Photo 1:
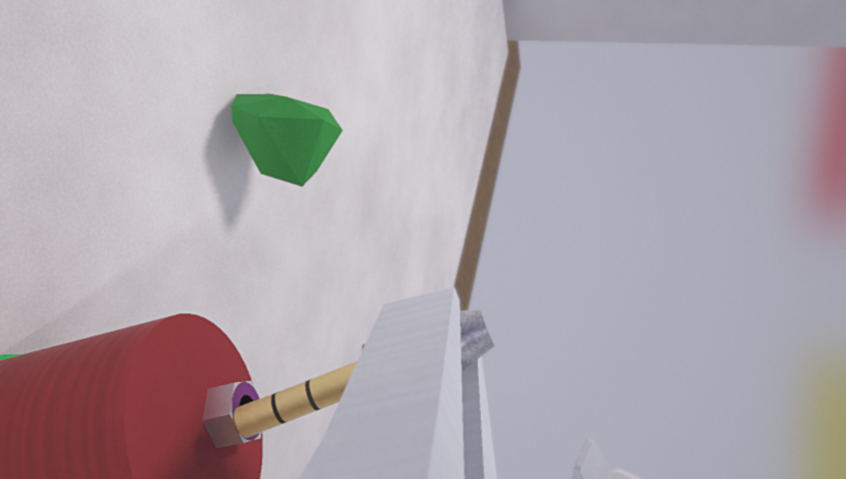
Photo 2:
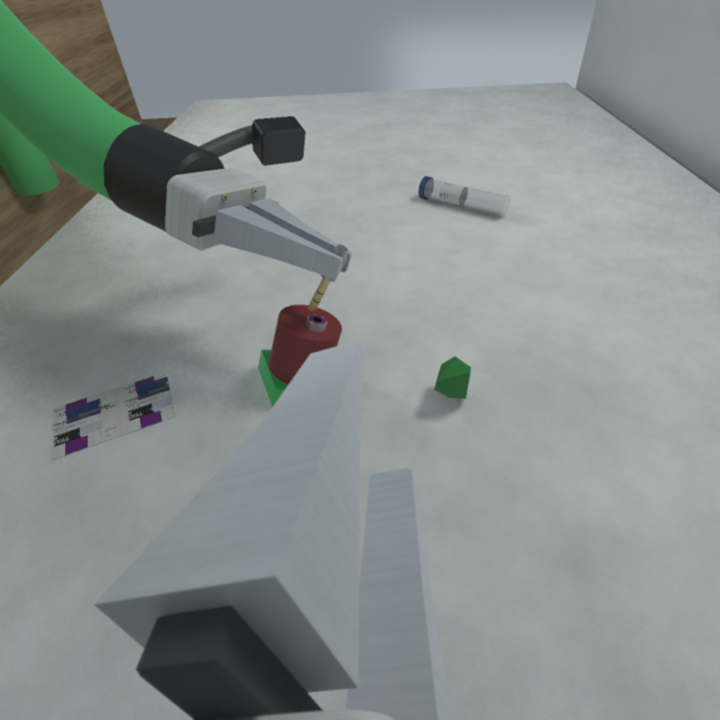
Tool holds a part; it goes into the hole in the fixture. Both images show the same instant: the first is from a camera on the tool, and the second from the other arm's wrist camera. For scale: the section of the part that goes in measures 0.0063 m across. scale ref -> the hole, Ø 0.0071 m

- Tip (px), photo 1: (238, 424)
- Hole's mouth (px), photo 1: (247, 410)
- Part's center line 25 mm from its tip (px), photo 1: (350, 380)
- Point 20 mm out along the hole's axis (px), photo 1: (331, 392)
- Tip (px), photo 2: (311, 309)
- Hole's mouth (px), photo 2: (317, 319)
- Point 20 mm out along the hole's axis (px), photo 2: (323, 296)
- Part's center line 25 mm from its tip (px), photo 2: (325, 282)
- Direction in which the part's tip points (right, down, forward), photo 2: [-0.45, 0.70, 0.55]
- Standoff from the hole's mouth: 3 mm
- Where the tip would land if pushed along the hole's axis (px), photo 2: (310, 312)
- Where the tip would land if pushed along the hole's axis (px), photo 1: (226, 426)
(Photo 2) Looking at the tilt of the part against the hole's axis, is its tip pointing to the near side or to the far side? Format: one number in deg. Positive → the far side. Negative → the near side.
2
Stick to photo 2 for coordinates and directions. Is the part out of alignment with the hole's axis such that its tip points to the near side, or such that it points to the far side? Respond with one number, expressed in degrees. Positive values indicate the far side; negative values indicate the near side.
2
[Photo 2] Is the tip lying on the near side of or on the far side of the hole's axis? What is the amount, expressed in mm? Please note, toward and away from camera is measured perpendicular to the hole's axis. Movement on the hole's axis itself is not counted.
7 mm to the far side
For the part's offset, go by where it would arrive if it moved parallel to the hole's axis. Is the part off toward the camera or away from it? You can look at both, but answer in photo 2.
away
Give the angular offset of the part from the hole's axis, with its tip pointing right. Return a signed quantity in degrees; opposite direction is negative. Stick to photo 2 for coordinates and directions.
-11
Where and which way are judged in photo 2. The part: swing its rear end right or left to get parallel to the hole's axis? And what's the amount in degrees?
11° left
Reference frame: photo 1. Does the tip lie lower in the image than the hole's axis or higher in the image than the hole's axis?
Lower
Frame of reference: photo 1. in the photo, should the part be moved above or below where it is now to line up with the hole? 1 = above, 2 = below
1
